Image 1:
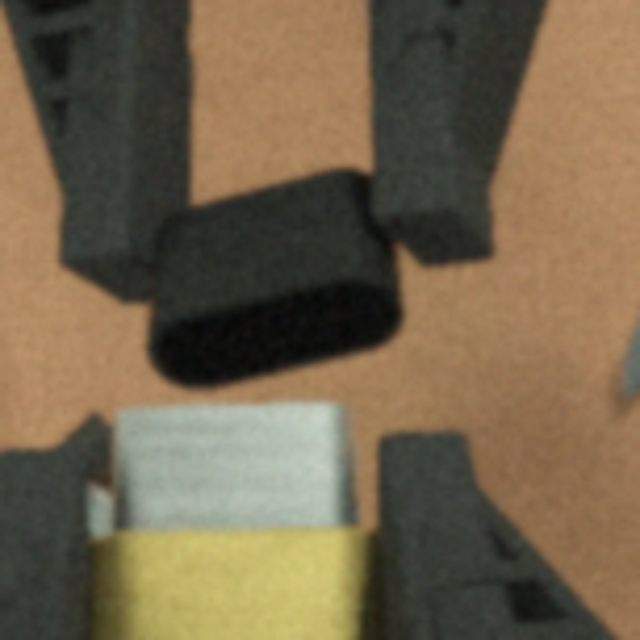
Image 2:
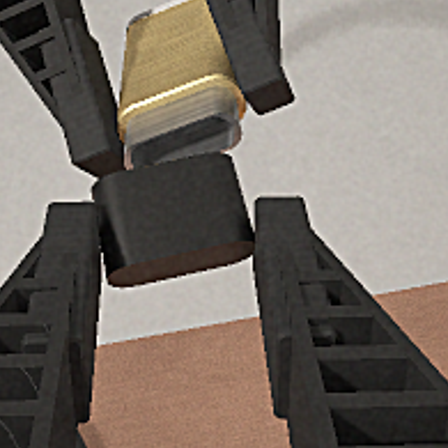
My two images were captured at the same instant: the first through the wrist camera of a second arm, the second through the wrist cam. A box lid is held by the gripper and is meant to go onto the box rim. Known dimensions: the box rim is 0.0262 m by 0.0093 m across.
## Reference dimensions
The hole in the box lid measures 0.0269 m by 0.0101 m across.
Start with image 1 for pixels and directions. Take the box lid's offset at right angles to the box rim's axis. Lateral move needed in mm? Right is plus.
-4.5 mm
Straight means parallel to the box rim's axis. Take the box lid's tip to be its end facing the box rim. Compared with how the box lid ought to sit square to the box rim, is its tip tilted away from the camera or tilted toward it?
Toward it
